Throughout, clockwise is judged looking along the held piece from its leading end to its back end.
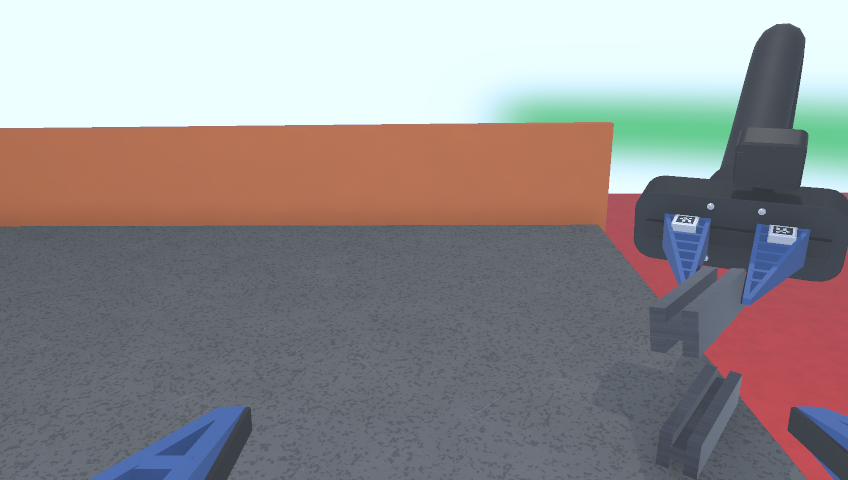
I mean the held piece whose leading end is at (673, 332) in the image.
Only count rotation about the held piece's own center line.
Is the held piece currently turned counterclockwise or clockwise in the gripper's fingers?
counterclockwise
